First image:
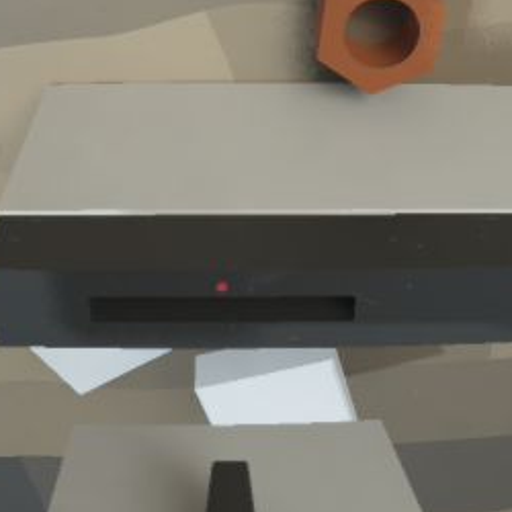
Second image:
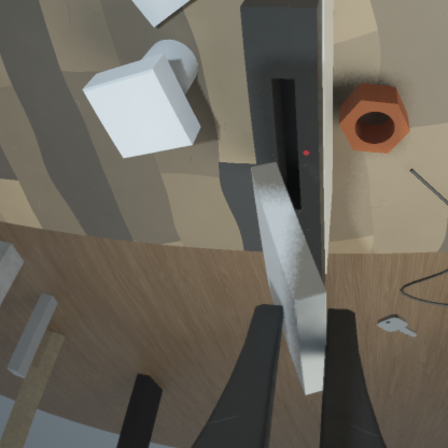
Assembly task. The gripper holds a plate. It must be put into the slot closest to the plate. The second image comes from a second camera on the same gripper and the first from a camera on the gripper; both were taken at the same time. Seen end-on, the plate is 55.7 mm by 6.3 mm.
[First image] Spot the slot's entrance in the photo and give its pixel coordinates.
(222, 309)
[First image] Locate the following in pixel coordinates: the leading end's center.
(227, 439)
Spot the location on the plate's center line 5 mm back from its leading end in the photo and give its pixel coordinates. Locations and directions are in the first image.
(228, 452)
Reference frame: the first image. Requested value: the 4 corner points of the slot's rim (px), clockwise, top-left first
(88, 296), (356, 295), (353, 321), (91, 322)
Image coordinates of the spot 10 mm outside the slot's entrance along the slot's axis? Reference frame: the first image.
(221, 341)
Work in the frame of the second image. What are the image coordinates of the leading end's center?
(271, 236)
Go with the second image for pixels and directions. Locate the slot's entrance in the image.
(287, 151)
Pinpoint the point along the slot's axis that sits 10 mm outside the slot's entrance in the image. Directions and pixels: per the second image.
(283, 170)
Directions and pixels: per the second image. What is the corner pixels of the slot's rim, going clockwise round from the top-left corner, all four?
(271, 78), (294, 79), (301, 209), (282, 208)
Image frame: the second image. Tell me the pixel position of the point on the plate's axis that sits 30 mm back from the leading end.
(303, 327)
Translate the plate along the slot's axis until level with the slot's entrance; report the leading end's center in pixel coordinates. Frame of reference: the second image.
(287, 154)
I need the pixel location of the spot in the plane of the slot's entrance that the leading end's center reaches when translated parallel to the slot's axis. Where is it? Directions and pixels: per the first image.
(228, 310)
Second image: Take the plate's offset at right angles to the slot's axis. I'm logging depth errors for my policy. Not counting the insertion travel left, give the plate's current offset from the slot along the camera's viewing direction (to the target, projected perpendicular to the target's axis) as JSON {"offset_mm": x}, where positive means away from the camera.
{"offset_mm": 1.3}
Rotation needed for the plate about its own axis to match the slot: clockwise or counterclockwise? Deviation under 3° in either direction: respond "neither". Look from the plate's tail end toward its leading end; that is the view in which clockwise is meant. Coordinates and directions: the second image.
neither
